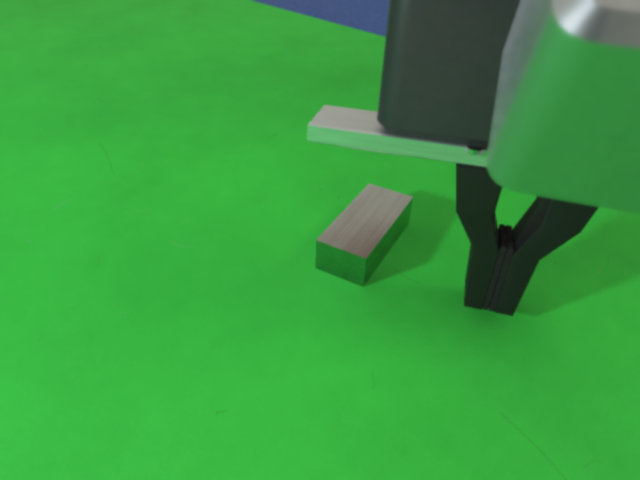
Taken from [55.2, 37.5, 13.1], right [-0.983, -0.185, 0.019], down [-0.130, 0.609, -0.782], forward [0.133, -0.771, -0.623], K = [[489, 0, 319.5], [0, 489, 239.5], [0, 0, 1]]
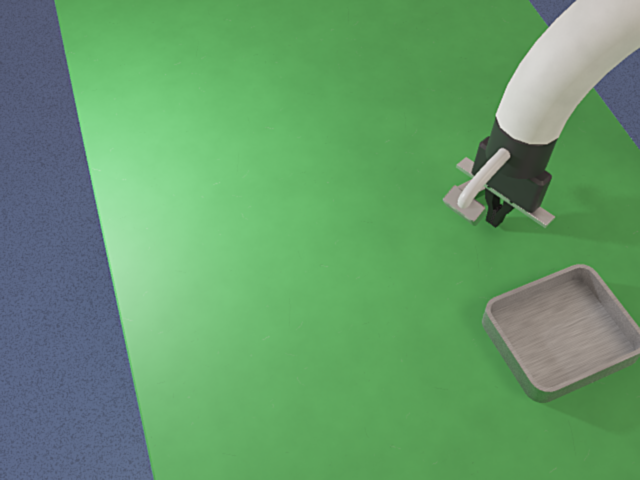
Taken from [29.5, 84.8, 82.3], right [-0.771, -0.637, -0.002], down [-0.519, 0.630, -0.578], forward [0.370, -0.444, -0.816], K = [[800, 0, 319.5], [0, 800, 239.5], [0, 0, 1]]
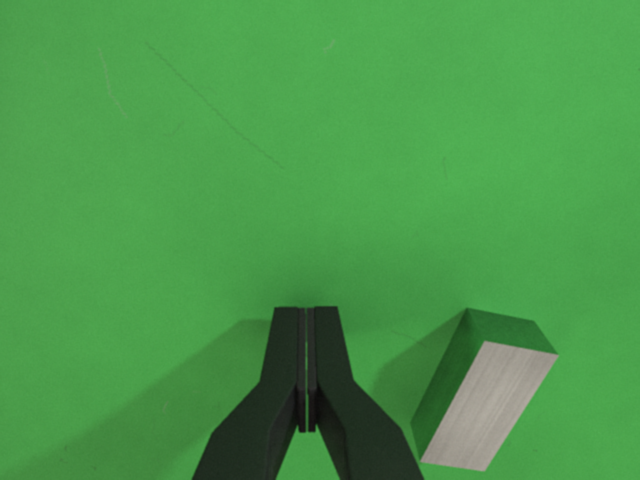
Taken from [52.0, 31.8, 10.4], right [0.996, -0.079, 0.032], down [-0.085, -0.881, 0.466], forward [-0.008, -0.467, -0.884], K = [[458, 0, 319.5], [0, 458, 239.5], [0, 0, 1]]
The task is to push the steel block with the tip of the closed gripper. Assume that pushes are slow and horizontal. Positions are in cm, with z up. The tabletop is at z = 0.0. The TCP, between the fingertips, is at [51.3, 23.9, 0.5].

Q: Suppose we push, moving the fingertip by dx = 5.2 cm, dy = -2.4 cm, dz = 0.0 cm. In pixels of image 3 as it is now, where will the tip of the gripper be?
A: [488, 377]

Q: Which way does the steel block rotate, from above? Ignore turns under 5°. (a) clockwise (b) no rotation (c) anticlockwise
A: a
